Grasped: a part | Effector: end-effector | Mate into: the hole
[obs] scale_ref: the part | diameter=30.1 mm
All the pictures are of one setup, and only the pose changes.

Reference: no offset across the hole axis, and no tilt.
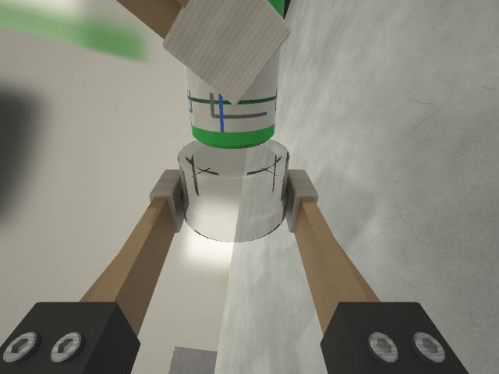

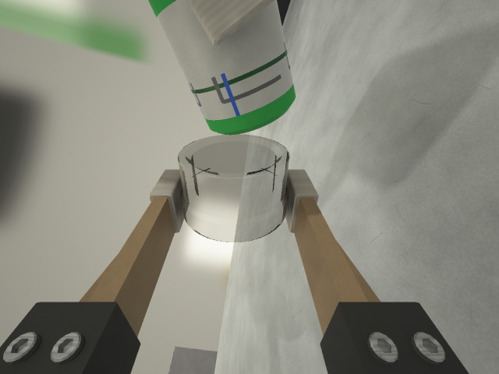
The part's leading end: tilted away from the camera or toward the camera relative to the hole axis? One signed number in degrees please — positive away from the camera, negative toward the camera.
7
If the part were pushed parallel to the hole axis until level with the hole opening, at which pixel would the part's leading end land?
(251, 154)

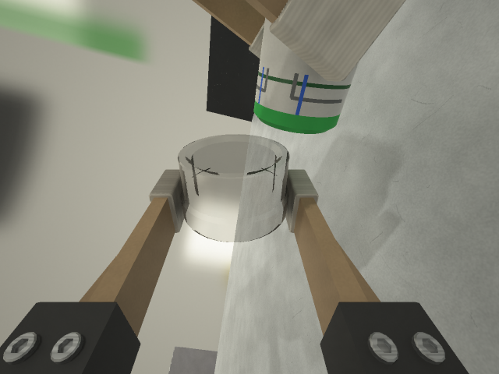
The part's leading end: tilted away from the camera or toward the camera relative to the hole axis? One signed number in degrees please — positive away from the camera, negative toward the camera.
3
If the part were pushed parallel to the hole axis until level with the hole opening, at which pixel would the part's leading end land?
(289, 148)

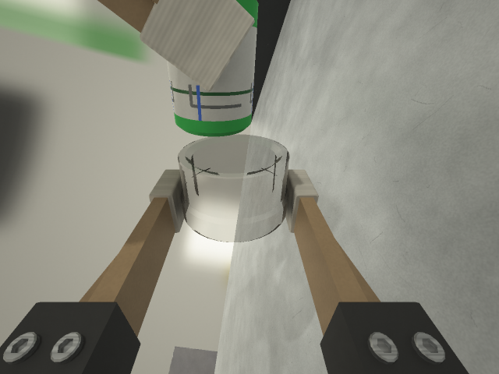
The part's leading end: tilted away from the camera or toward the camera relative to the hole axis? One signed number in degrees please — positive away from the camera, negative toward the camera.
2
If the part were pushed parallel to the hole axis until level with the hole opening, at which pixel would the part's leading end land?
(215, 143)

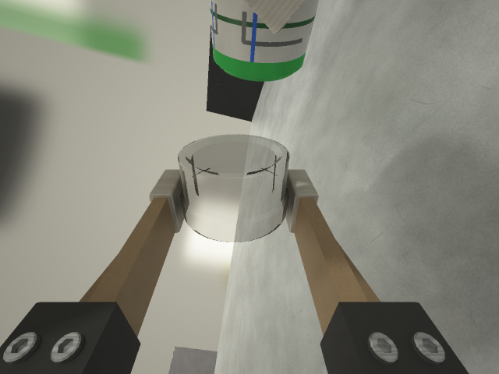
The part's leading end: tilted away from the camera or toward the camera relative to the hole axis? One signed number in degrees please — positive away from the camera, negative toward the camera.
21
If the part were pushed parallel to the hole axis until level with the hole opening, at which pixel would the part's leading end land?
(255, 145)

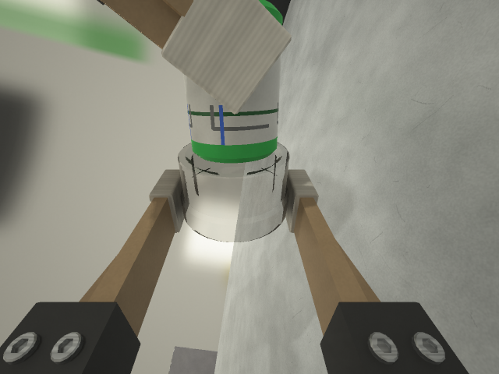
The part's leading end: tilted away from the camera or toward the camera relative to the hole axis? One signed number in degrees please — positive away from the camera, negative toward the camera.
-7
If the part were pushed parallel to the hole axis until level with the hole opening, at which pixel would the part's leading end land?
(235, 156)

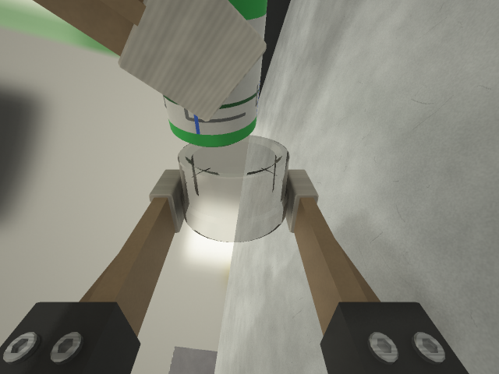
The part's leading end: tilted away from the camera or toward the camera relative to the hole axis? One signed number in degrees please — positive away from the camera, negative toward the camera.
17
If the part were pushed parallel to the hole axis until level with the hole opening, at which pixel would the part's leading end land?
(215, 152)

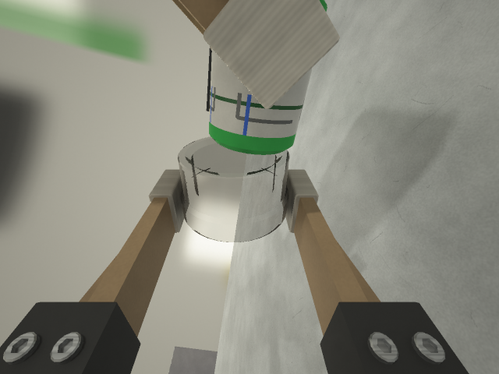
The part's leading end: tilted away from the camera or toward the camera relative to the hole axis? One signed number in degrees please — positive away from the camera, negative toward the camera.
-1
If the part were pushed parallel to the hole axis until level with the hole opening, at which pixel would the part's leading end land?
(250, 154)
